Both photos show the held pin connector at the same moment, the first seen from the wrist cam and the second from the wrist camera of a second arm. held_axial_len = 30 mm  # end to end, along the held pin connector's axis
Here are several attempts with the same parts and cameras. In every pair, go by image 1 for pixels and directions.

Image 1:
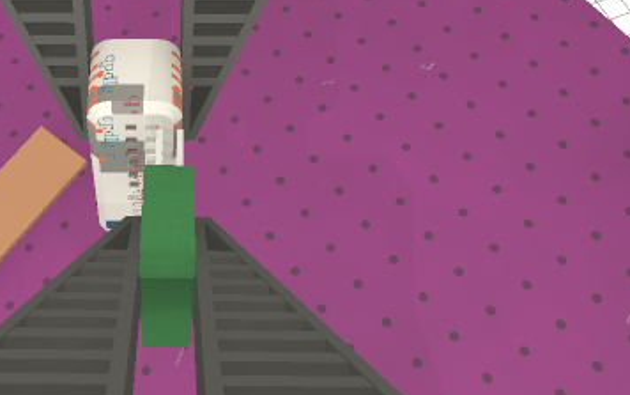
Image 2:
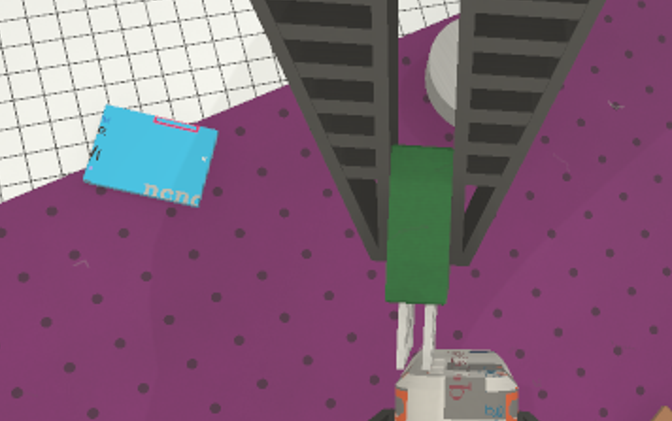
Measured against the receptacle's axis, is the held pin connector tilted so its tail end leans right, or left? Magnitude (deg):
Left, 2°

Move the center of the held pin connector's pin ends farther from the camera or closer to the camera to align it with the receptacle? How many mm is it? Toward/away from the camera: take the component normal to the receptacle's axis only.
Closer, 0.2 mm

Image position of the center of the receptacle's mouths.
(142, 158)

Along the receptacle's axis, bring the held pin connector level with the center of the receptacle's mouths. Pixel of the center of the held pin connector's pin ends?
(169, 158)

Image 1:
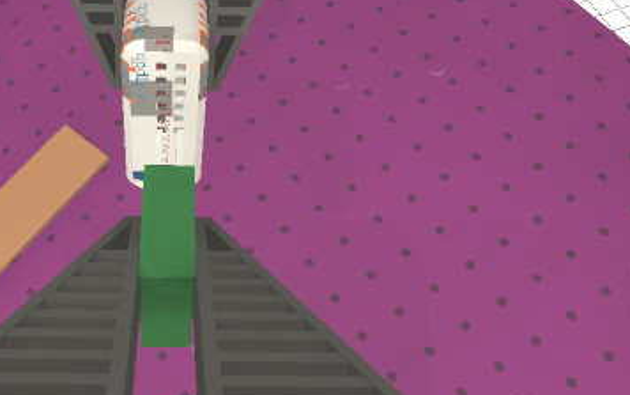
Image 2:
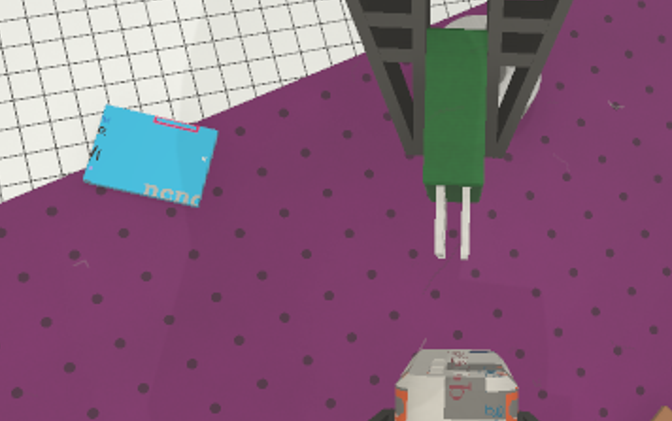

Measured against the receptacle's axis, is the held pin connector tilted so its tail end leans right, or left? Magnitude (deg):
0°

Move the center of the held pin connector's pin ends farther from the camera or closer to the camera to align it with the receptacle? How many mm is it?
0.0 mm

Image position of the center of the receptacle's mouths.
(170, 100)

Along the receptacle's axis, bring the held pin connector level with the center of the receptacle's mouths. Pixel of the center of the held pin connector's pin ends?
(170, 100)

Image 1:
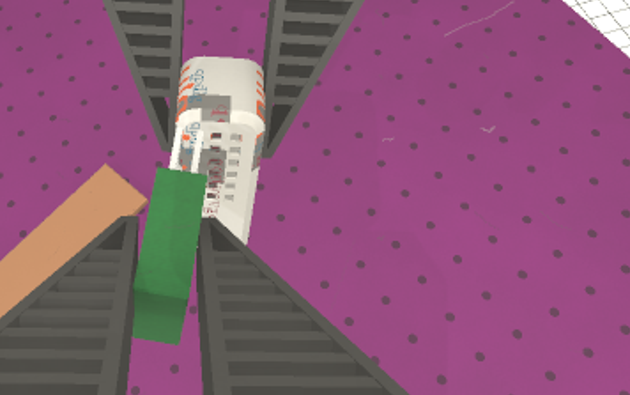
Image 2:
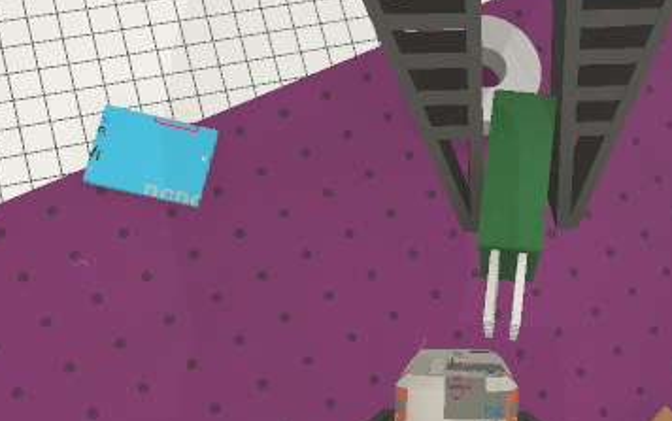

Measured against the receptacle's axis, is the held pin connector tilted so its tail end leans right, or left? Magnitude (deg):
Left, 5°

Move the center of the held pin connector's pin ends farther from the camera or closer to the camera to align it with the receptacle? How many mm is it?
Farther, 9.1 mm

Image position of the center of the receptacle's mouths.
(223, 168)

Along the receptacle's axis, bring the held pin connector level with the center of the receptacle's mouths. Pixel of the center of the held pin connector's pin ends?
(188, 134)

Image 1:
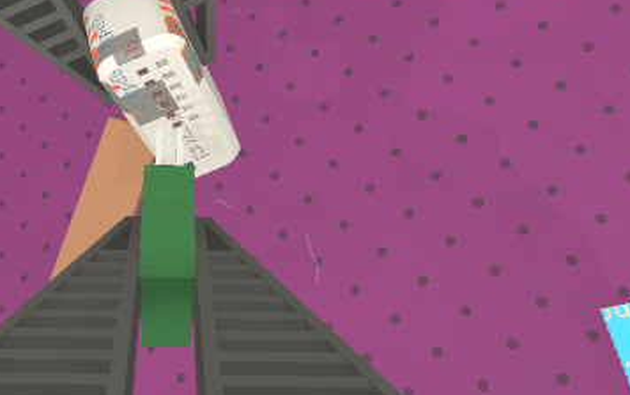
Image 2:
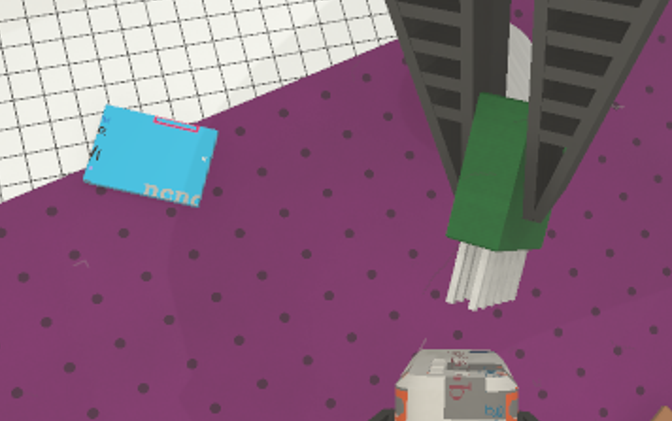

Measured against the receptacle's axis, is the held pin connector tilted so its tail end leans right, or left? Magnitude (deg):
Left, 14°

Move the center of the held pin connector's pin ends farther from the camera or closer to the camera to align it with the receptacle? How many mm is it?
Closer, 6.5 mm

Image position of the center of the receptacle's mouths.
(170, 96)

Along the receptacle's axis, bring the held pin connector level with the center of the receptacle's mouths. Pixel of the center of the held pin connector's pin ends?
(157, 123)

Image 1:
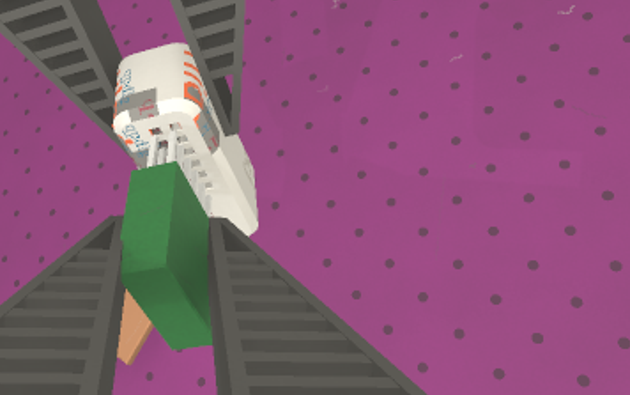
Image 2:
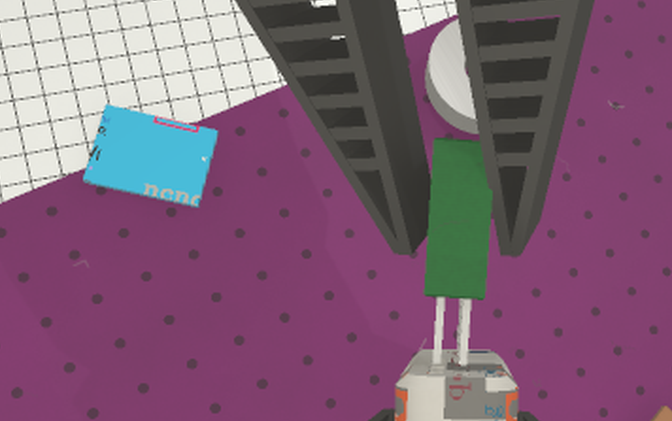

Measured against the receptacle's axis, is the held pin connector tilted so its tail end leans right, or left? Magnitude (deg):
Left, 4°

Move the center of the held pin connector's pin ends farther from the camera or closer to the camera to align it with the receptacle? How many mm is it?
Farther, 0.3 mm

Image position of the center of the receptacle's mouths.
(183, 160)

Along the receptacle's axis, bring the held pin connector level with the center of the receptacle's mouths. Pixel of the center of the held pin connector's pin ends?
(182, 159)

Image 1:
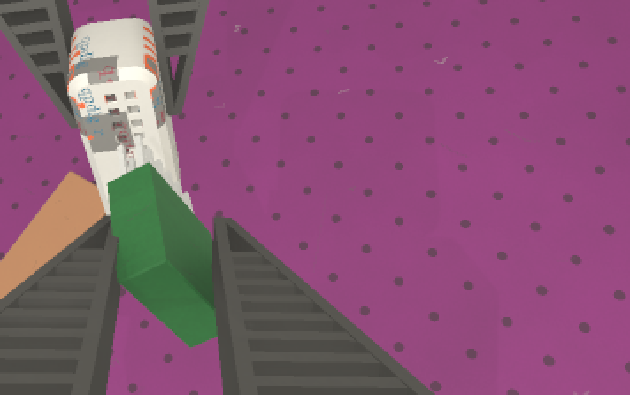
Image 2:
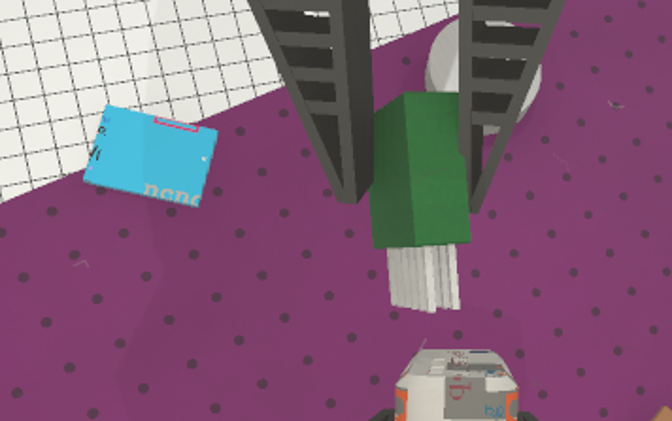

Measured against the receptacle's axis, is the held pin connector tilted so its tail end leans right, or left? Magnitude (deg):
Right, 5°

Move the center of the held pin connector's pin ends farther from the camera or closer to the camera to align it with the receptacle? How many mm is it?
Closer, 2.1 mm

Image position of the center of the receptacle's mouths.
(129, 131)

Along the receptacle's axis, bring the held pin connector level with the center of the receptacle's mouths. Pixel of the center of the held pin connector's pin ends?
(153, 138)
